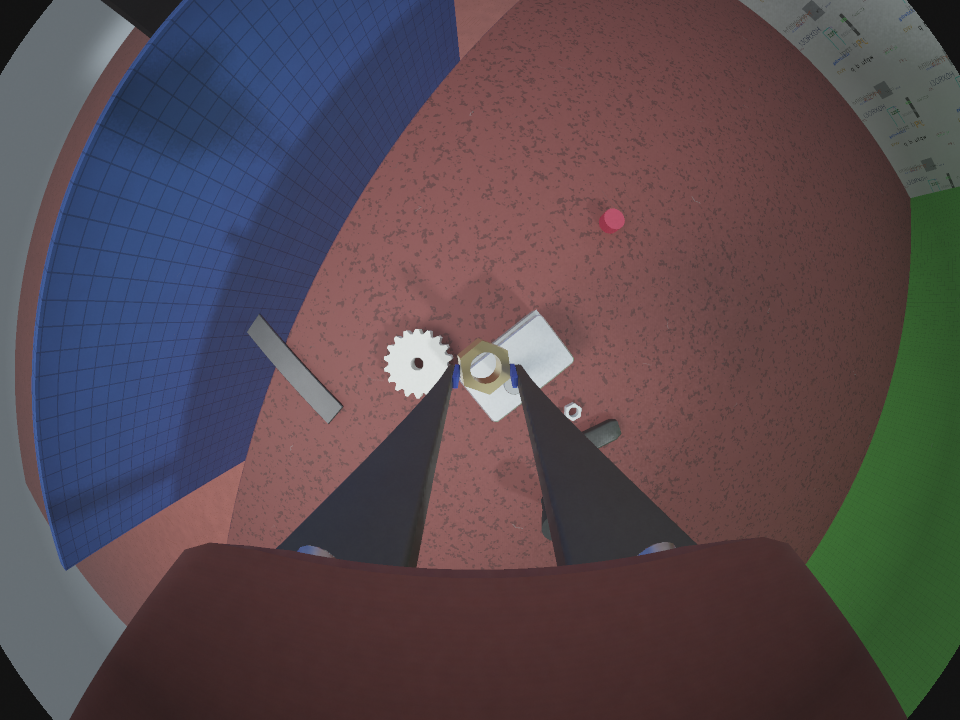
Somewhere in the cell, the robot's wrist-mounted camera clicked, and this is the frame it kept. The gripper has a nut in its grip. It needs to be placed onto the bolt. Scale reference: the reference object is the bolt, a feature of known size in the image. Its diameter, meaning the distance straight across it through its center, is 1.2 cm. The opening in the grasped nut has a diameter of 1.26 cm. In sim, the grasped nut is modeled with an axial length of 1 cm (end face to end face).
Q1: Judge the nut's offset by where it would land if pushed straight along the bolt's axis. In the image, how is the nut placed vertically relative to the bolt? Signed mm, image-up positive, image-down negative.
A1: +16.0 mm
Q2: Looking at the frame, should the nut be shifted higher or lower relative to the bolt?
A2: Lower
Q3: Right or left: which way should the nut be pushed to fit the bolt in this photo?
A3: It should be pushed to the right.
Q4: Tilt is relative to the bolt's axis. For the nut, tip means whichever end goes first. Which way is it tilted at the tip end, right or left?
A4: left
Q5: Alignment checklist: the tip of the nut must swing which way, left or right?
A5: right
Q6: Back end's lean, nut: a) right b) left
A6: a
